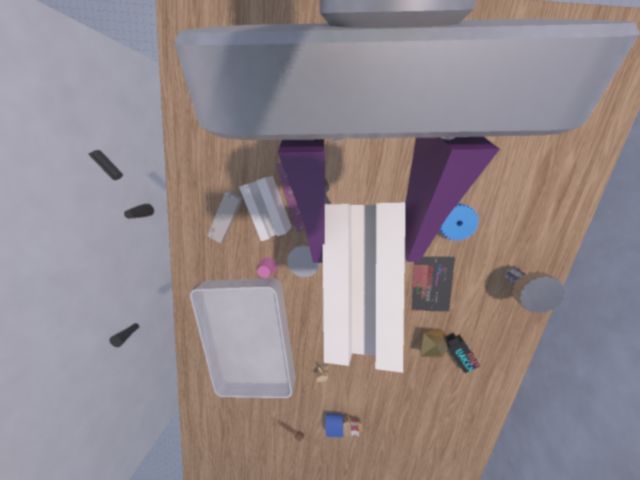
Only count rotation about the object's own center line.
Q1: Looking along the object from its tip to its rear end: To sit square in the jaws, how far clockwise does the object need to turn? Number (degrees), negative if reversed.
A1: +13

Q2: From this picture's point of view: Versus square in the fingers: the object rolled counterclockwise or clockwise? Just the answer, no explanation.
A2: clockwise
